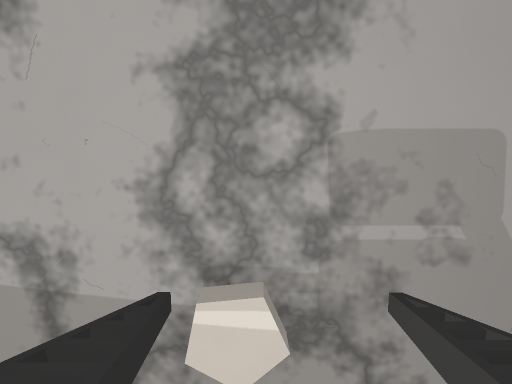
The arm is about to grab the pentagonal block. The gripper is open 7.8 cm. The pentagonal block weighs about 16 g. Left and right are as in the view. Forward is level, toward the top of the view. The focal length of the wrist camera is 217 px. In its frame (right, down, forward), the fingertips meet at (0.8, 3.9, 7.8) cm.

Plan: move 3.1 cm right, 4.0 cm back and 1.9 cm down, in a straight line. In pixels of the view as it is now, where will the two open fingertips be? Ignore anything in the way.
(257, 356) and (426, 357)

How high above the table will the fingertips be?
0.8 cm

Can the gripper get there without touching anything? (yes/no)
no
